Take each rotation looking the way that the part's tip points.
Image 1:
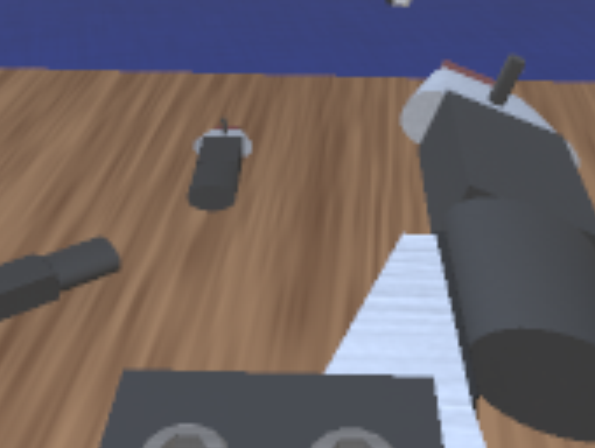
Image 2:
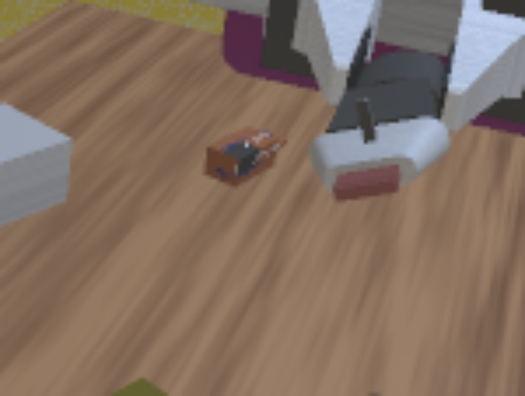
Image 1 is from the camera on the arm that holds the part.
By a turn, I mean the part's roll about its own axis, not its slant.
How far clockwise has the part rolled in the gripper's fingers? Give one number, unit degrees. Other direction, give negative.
23
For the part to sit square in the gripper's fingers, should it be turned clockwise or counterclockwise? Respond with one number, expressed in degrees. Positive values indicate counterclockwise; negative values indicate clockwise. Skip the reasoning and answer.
23
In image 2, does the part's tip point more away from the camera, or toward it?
toward
